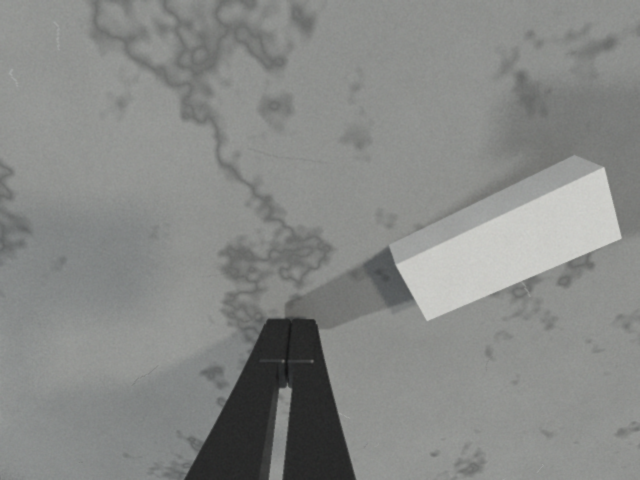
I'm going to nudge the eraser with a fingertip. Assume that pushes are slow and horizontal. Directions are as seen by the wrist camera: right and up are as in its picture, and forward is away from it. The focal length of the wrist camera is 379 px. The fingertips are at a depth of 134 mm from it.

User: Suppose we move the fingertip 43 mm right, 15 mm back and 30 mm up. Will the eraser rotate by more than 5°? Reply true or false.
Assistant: true
